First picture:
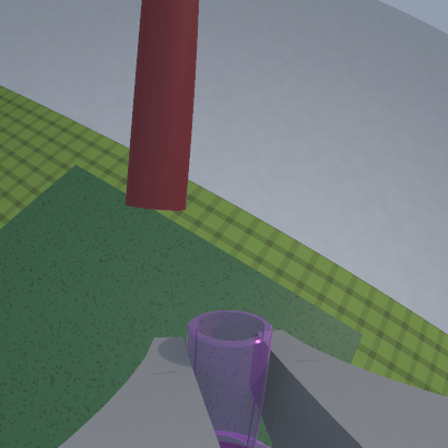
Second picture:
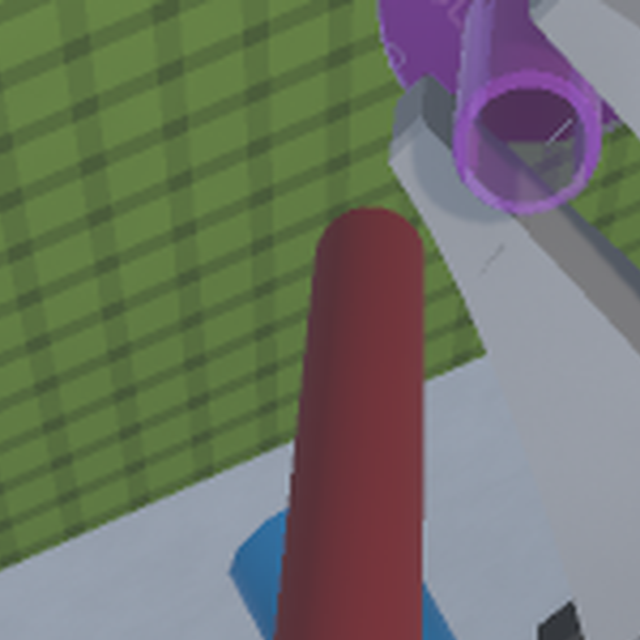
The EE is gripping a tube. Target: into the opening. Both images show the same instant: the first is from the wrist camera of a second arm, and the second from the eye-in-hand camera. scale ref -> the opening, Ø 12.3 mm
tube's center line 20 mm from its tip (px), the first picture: (163, 97)

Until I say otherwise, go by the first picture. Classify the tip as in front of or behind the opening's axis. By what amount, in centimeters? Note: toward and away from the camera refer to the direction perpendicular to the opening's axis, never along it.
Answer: behind, 0.6 cm

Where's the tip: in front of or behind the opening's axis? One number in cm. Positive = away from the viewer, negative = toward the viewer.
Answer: 0.6
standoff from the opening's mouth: 2.0 cm

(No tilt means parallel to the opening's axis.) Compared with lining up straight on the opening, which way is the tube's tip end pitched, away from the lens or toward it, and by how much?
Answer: Toward the lens, 3°

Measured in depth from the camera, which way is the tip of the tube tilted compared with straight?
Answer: Toward the camera
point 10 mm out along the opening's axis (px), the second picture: (523, 187)
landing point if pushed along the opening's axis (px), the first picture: (156, 311)
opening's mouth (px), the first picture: (230, 325)
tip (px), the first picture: (155, 207)
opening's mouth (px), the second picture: (526, 146)

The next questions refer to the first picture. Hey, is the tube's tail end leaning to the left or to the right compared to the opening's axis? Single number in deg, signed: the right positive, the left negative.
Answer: 5
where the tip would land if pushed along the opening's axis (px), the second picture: (383, 175)
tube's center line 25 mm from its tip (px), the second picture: (364, 359)
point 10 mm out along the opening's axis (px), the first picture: (233, 271)
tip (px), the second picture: (369, 261)

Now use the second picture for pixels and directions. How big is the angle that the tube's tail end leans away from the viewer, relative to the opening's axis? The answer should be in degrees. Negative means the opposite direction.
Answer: -6

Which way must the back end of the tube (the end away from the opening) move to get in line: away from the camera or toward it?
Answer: Away from the camera
